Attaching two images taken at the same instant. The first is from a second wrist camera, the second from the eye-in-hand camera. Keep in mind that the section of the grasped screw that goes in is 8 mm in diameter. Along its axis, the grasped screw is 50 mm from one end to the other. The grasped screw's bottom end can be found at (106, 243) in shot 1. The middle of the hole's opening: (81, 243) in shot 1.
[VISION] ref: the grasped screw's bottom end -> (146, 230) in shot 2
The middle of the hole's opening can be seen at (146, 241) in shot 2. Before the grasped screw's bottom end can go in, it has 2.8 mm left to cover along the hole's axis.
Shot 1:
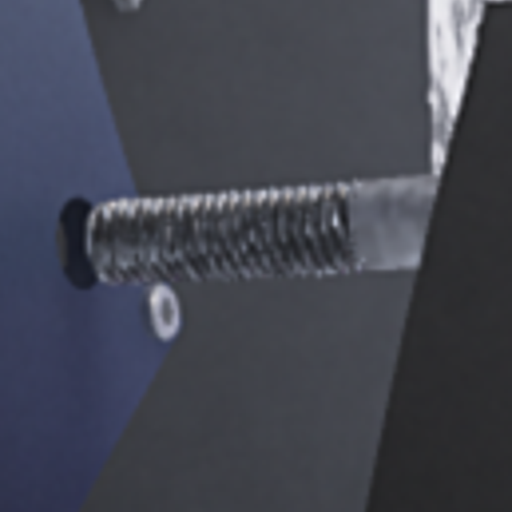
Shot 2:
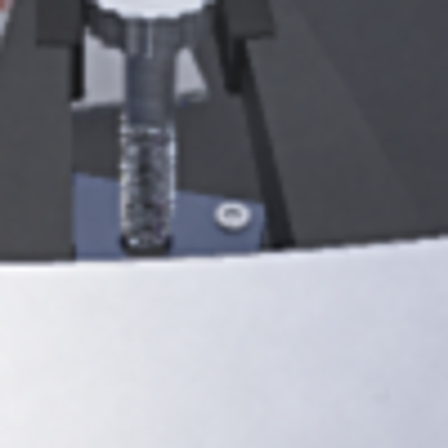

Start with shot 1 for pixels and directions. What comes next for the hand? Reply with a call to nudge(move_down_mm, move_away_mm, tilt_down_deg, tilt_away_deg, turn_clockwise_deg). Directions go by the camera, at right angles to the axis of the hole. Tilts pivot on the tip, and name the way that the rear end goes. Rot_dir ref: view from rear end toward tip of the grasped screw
nudge(-0.1, 0.1, 0, 0, 0)
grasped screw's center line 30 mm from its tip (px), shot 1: (409, 222)
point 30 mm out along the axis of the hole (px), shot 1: (378, 223)
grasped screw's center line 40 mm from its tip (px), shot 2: (150, 37)
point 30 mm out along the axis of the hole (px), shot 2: (148, 105)
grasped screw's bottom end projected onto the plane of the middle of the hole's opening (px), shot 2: (146, 241)
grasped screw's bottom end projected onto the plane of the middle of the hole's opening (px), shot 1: (81, 244)
